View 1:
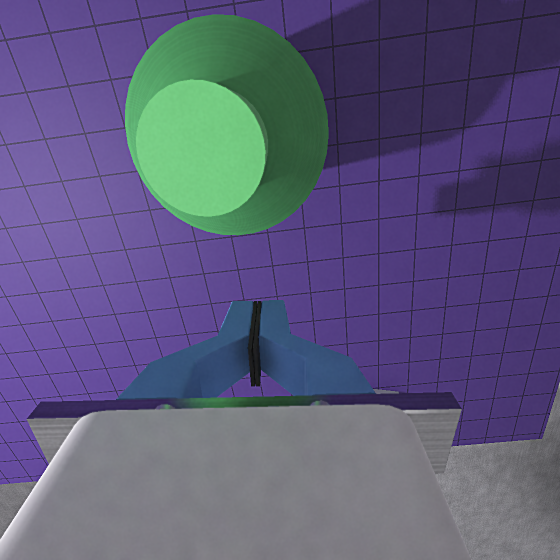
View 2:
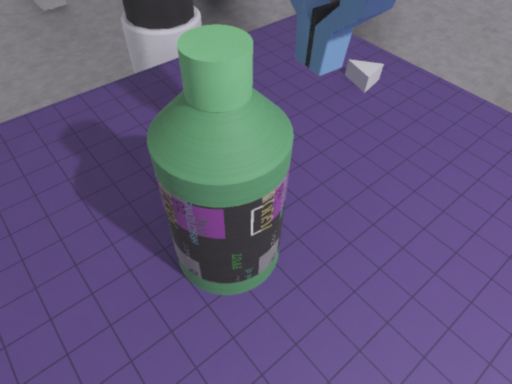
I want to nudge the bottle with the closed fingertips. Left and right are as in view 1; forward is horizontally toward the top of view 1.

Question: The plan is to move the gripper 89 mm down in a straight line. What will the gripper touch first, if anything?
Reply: The bottle
